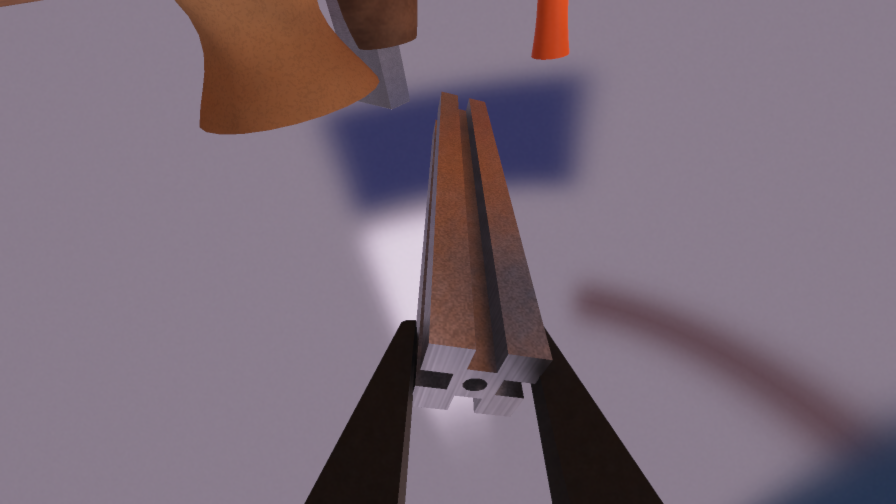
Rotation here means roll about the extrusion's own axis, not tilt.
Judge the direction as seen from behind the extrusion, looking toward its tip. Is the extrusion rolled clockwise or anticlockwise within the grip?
Clockwise
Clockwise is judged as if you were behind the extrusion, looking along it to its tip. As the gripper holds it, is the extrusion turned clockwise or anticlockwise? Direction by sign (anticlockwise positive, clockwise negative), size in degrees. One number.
-13
